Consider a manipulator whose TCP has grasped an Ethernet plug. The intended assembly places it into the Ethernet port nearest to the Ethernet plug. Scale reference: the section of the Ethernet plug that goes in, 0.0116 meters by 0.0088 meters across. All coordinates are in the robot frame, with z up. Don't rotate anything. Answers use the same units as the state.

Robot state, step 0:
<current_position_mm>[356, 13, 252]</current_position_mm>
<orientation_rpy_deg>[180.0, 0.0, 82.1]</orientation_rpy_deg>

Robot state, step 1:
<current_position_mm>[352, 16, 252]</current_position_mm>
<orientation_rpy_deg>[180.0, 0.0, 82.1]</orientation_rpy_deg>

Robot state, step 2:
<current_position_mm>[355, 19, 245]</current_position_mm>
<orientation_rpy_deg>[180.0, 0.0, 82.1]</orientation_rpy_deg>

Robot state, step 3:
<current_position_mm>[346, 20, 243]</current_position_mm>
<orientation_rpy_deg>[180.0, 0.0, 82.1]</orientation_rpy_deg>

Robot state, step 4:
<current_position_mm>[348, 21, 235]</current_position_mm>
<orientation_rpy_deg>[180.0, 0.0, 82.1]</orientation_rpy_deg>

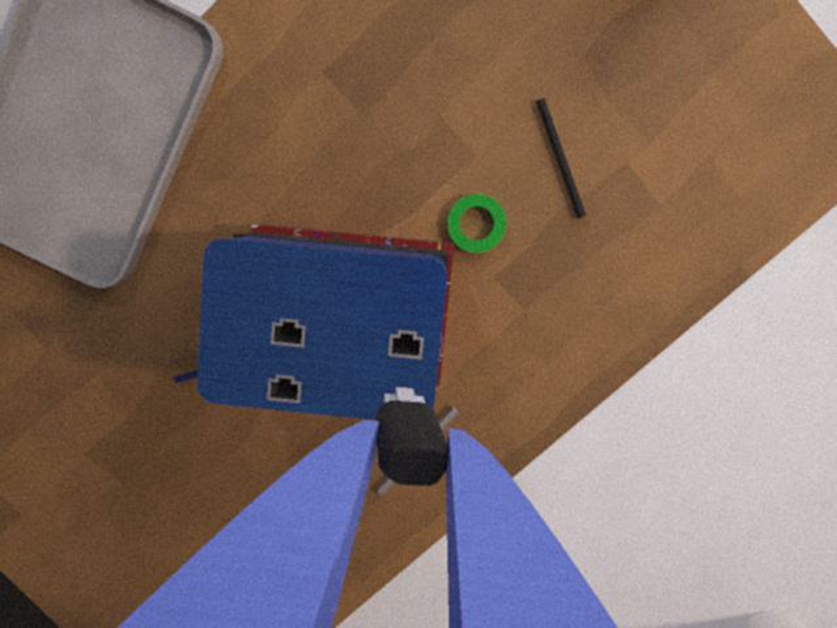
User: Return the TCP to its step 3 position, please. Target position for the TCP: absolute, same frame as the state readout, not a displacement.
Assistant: [346, 20, 243]
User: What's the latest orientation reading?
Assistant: [180.0, 0.0, 82.1]
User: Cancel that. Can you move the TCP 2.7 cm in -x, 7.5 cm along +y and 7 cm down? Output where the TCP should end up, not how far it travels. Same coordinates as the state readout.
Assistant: [321, 96, 165]
